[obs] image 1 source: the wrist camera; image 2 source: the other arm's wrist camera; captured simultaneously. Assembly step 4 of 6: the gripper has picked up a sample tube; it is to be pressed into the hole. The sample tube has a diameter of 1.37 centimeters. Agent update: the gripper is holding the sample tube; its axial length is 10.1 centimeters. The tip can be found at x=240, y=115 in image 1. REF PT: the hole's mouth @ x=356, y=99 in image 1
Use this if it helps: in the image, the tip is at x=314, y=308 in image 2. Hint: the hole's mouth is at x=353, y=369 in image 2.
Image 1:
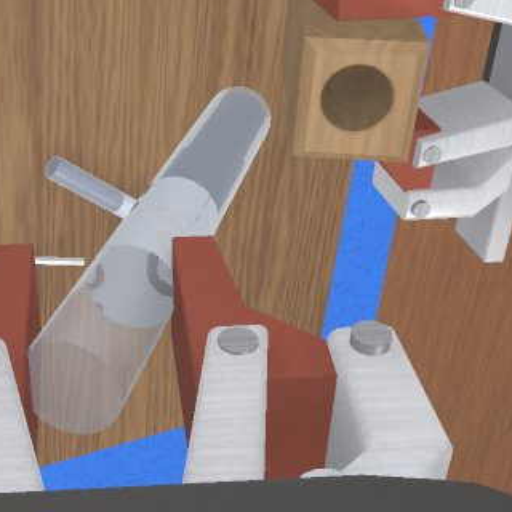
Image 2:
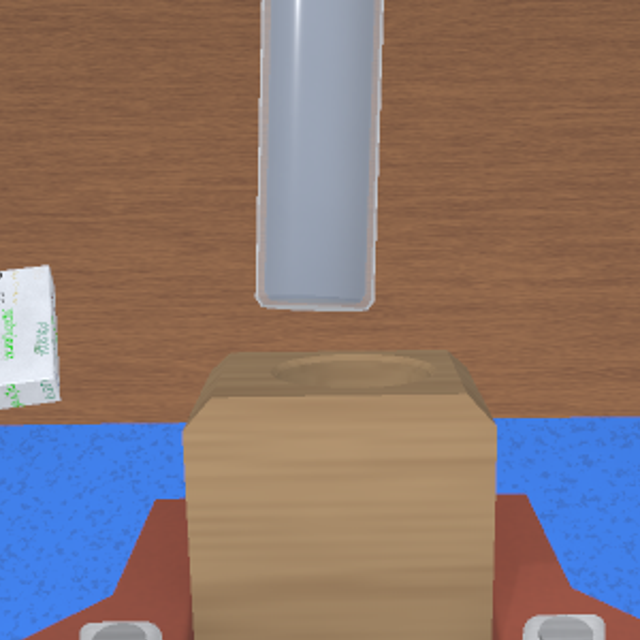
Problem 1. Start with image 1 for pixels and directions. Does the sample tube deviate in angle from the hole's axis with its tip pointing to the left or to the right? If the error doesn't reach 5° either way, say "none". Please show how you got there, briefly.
Tip at x=240, y=115
50 mm back along its center line: x=178, y=213
If it were straight, that would be at x=238, y=232
The difference has a component of 56.2 px to the left
At about 5.95 px/mm, that's 56.2 / 5.95 = 9.4 mm
Its back end leans asin(9.4 / 50) = 11° that way, so its tip points to the right
=> Right
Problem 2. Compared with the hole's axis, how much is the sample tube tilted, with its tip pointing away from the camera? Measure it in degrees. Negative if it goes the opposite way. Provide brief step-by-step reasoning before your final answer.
Tip at x=240, y=115
50 mm back along its center line: x=178, y=213
If it were straight, that would be at x=238, y=232
The difference has a component of 23.5 px nearer to the camera
At about 5.23 px/mm, that's 23.5 / 5.23 = 4.5 mm
Its back end leans asin(4.5 / 50) = 5° that way, so its tip points further from the camera
=> 5
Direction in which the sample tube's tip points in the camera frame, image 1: [0.31, -0.45, 0.83]
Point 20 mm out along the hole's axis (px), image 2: x=350, y=154
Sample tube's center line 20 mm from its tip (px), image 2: x=319, y=129
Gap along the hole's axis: 2.2 mm
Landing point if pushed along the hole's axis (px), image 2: x=314, y=327
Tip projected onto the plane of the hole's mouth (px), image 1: x=240, y=111
